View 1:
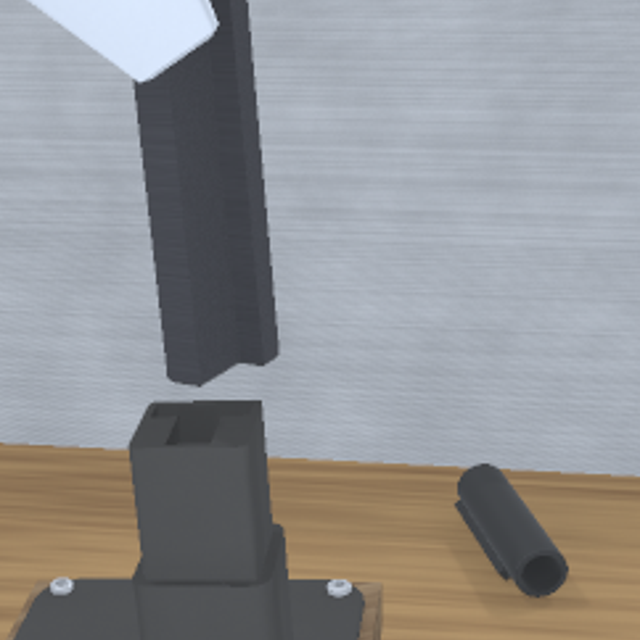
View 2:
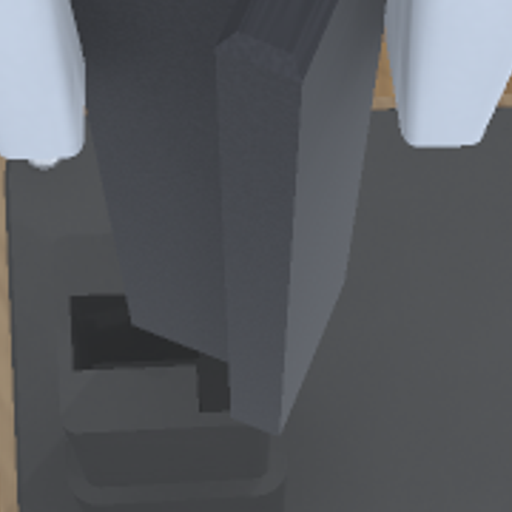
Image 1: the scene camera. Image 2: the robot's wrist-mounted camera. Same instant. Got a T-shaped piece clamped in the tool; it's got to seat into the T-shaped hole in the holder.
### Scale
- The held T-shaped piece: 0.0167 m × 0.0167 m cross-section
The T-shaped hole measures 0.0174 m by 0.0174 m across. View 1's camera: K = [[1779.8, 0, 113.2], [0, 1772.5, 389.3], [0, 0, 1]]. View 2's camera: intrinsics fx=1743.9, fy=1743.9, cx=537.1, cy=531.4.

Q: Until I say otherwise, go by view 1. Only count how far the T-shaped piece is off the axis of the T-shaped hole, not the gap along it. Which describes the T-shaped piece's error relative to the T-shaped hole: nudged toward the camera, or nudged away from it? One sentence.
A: It's nudged away from the camera.
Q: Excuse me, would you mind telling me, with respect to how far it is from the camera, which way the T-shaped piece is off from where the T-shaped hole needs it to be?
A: Too far from the camera
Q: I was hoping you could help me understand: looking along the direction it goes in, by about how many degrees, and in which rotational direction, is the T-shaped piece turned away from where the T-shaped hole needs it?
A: 26° clockwise
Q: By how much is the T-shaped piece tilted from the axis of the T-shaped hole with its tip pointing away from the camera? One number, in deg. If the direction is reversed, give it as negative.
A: 0
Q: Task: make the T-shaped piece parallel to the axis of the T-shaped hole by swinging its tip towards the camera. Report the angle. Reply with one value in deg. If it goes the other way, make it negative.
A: 0
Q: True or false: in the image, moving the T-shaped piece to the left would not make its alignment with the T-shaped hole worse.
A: True
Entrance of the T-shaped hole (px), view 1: x=196, y=423
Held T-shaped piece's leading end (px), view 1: x=212, y=369
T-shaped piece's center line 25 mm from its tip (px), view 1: x=198, y=231
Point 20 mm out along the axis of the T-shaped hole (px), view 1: x=185, y=313
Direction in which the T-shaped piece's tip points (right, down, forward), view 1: [0.12, 0.93, 0.36]
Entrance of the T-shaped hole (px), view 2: x=161, y=329
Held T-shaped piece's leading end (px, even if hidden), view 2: x=230, y=328
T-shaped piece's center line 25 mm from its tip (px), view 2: x=226, y=233
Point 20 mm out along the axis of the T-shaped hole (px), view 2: x=149, y=261
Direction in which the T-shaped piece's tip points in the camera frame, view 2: [-0.16, 0.19, 0.97]
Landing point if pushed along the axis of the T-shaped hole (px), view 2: x=231, y=349
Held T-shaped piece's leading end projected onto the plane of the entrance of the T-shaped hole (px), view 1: x=216, y=408
